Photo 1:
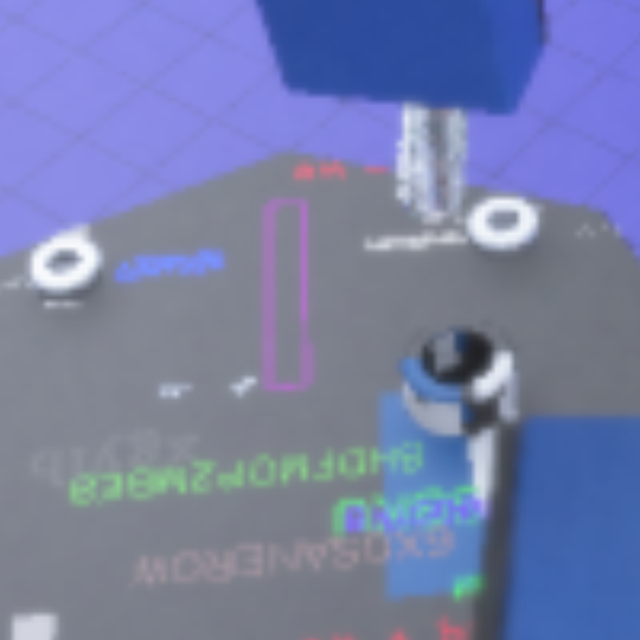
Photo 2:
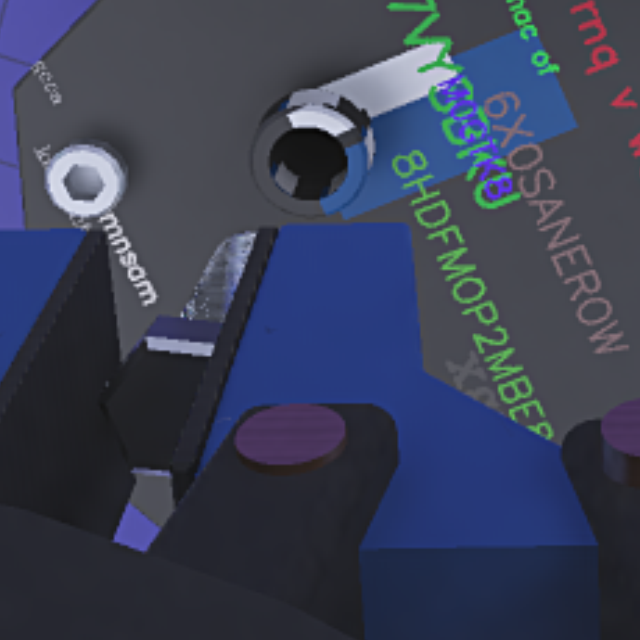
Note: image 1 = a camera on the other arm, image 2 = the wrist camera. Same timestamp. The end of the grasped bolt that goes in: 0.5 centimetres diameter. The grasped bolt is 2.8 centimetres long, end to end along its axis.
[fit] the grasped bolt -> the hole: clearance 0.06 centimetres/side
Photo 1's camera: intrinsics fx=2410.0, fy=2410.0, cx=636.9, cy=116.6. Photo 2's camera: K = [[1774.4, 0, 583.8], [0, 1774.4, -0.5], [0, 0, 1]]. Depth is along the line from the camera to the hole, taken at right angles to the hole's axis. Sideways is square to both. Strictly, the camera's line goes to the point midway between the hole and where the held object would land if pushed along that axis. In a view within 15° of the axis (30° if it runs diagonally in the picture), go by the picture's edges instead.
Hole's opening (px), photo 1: x=458, y=357
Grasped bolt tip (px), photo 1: x=432, y=196
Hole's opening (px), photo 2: x=308, y=163
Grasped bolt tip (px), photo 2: x=248, y=265
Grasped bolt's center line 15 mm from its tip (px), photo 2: x=215, y=335
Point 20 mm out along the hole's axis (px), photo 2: x=270, y=266
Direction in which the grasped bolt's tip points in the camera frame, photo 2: [-0.05, -0.14, 0.99]
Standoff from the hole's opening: 1.6 cm
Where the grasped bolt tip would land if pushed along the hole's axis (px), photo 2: x=281, y=184
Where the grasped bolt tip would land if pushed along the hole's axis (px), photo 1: x=447, y=334

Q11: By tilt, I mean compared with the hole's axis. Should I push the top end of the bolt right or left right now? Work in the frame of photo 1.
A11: Left

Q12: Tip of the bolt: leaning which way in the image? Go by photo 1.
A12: Left

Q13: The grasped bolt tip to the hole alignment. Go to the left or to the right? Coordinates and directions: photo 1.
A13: Right

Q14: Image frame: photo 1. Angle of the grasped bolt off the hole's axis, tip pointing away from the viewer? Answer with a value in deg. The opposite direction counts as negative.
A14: 4.3

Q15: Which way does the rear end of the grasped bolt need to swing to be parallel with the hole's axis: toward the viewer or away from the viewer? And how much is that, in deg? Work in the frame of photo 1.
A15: 4.3° away

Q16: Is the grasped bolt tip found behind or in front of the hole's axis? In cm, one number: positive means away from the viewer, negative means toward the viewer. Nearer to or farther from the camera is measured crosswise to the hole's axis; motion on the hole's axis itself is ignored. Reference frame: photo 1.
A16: 0.3

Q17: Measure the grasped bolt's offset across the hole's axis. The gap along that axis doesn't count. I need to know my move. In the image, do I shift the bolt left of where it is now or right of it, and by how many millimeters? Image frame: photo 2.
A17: Right of it, 1 mm

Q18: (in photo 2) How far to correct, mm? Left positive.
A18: -1 mm

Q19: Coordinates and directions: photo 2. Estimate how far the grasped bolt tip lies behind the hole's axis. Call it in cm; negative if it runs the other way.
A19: 0.2
